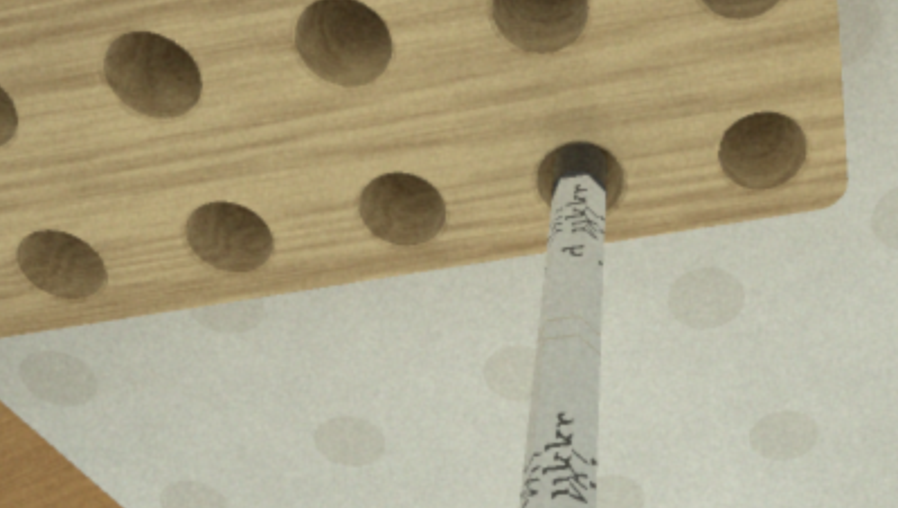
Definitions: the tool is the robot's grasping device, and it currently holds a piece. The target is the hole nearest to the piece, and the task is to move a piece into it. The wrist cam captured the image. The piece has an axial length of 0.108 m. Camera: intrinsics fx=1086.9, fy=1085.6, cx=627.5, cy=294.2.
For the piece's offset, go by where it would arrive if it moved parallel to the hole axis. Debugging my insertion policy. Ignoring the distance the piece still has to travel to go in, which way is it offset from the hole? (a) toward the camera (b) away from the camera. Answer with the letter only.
a

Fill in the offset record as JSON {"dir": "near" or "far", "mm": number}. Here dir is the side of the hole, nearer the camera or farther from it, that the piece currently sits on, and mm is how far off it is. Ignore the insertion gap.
{"dir": "near", "mm": 5.0}

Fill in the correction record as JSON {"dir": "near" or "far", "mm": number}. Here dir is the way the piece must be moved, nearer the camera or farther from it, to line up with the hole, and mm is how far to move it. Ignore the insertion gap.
{"dir": "far", "mm": 5.0}
